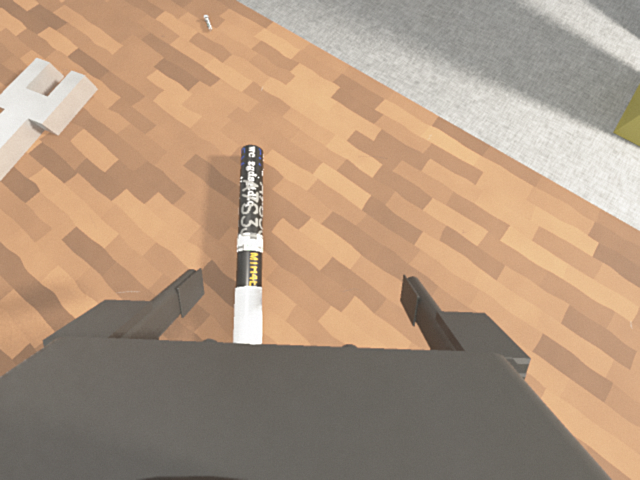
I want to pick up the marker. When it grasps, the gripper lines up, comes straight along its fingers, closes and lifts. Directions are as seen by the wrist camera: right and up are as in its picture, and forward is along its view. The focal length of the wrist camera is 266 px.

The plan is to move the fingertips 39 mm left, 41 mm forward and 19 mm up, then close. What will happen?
It's held firmly, and lifts cleanly.
